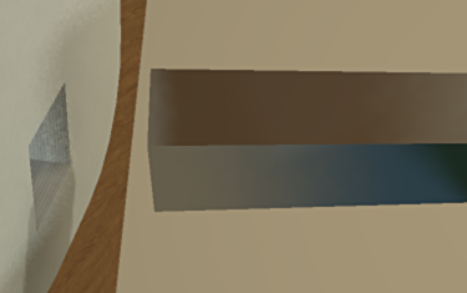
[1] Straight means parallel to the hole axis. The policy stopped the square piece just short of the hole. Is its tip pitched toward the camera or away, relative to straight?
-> Its tip is pitched toward the camera.

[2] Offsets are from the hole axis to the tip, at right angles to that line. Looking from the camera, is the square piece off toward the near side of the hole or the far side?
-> Far side

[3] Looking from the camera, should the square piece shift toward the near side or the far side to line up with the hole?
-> Near side

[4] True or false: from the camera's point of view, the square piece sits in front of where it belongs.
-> False

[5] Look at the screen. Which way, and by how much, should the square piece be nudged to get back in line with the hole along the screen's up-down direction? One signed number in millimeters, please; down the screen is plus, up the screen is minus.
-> +3 mm

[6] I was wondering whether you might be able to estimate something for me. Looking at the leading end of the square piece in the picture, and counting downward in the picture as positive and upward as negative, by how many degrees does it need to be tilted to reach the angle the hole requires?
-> -9.3°

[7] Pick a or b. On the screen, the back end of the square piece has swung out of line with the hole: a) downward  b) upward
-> b

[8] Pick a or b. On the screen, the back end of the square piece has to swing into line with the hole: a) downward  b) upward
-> a
